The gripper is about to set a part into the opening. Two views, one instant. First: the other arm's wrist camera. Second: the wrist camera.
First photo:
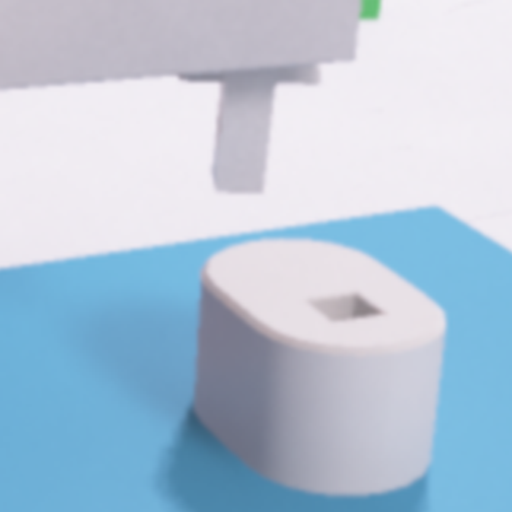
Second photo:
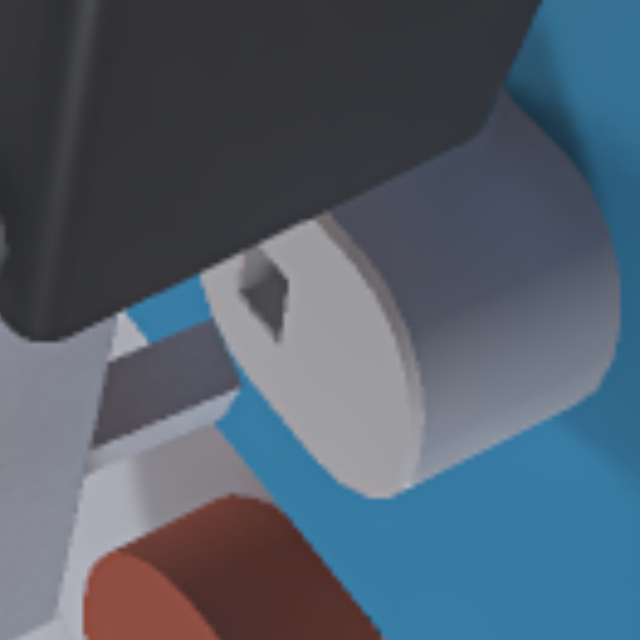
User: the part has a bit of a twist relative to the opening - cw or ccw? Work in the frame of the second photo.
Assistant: cw
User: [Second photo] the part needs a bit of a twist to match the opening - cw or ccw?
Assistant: ccw
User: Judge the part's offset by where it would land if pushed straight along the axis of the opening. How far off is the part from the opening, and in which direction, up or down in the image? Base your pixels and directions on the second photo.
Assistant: 3.4 mm down
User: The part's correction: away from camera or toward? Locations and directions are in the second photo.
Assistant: Away from the camera.
